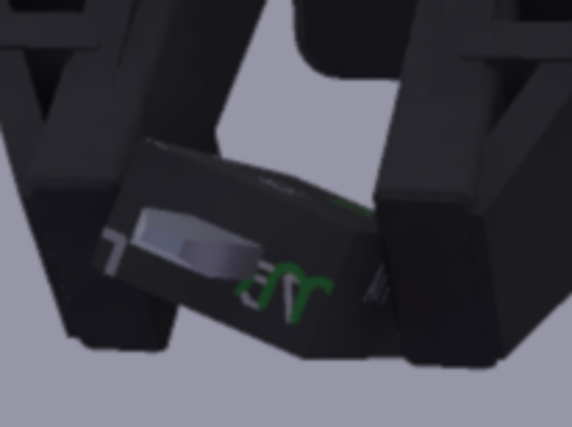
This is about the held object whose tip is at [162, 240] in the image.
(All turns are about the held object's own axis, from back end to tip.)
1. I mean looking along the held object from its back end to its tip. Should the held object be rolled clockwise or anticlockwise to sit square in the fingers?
clockwise

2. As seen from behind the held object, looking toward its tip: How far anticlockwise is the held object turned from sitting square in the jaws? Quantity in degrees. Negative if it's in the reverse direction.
20

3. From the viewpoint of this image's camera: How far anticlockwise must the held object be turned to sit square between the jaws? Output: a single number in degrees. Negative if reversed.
20

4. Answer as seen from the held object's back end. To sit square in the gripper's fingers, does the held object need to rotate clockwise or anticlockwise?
clockwise
